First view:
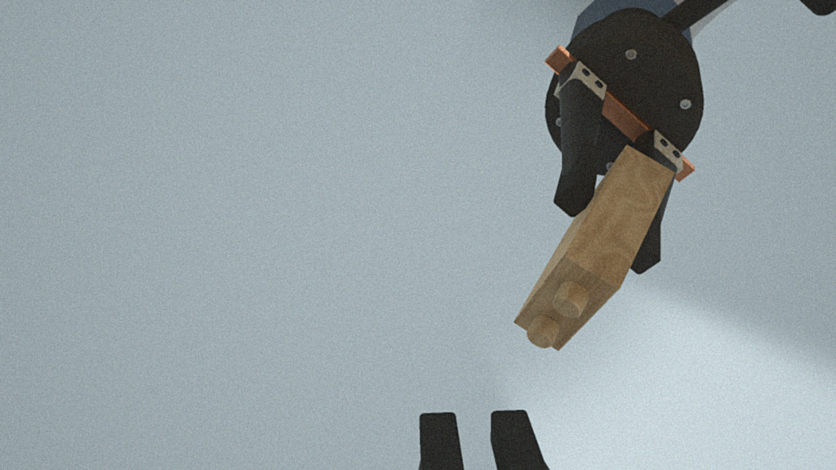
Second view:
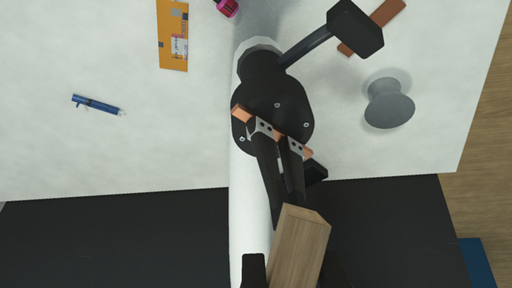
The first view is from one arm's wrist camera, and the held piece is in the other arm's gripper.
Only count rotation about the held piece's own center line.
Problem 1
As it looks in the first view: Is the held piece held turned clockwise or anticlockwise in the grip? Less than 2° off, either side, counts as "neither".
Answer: anticlockwise
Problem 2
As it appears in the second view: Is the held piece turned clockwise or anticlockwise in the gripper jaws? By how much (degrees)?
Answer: clockwise, 17.1°
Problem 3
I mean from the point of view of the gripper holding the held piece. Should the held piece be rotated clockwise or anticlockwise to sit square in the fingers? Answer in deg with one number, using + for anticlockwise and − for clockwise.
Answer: 17.1
